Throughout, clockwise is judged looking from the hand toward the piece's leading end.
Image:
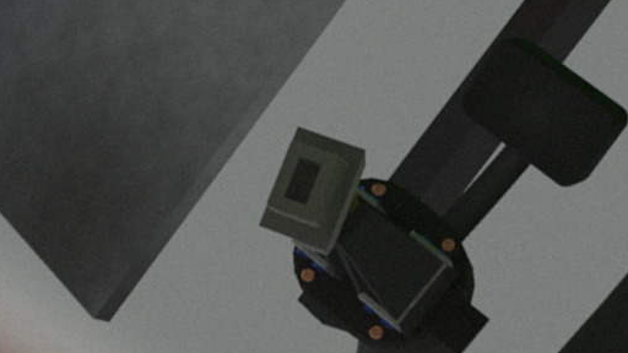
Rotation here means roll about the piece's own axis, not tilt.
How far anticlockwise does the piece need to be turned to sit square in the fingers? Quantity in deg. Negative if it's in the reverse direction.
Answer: 18
